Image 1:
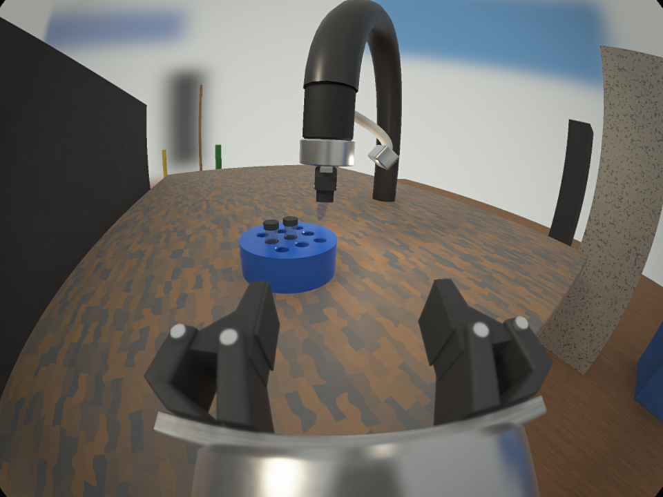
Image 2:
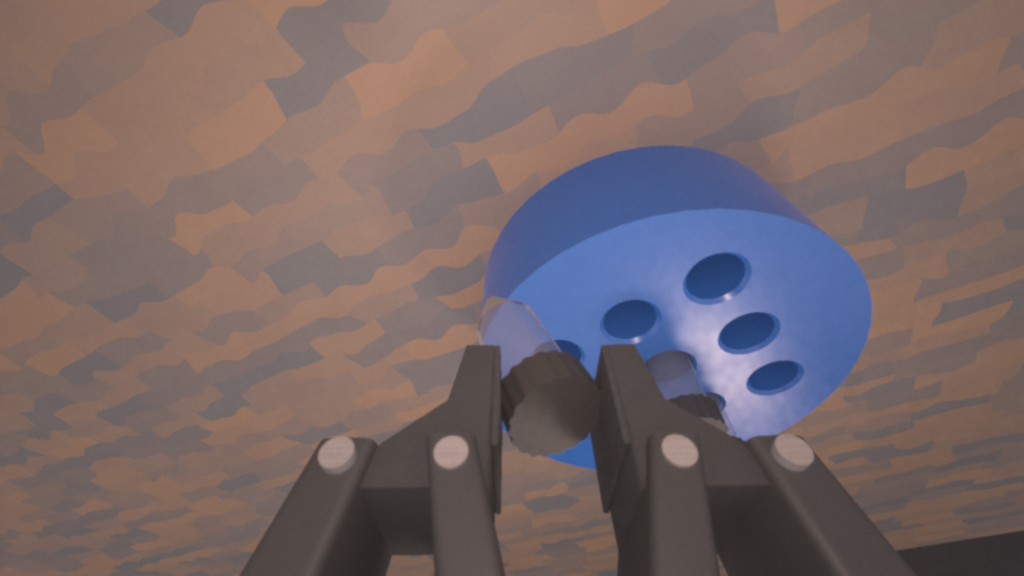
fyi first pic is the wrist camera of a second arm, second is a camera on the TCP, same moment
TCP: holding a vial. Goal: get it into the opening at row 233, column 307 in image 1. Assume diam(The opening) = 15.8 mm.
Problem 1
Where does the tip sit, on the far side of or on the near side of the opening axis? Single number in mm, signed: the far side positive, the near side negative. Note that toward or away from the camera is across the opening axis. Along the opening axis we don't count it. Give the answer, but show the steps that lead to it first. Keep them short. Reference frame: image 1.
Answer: Image 1: tip at (319, 219), opening at (307, 233)
Image 2: tip at (492, 302), opening at (630, 322)
Let g be the gap along the axis, d the offset away from image 1's camera, and s the offset to the right in image 1
s ≈ 15.0 mm
In image 1 it looks 19.8 mm out along the axis: 0.94 g + 0.35 d - 0.01 s = 19.8
In image 2 it looks -32.1 mm across the axis (right is positive): -0.94 d + 0.35 s = -32.1
Solving: g = 6.4 mm, d = 39.7 mm
Final answer: +39.7
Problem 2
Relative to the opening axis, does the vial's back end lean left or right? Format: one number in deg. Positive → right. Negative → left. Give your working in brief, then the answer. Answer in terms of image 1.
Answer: Tip at (319, 219)
20 mm back along its center line: (322, 208)
If it were straight, that would be at (319, 206)
The difference has a component of 2.4 px right
At about 0.71 px/mm, that's 2.4 / 0.71 = 3.4 mm
Its back end leans asin(3.4 / 20) = 10° that way, so its tip points left
Final answer: +10
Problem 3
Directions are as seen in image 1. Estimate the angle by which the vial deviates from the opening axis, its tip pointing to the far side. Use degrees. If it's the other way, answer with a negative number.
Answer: +18
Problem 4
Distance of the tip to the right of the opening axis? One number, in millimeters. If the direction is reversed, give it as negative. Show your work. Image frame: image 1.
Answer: Tip at (319, 219), opening at (307, 233)
Gap along the axis ≈ 6.3 mm
Pushed straight in, it lands at (319, 223)
Its miss has a component of 10.9 px right
Scale that way ≈ 0.73 px/mm
Offset = 10.9 / 0.73 = 14.9 mm
Final answer: +14.9
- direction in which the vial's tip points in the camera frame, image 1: [-0.23, 0.73, 0.64]
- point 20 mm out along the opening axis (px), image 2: (648, 375)
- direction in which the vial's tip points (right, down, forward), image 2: [-0.30, -0.44, 0.85]
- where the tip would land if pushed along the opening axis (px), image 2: (493, 287)
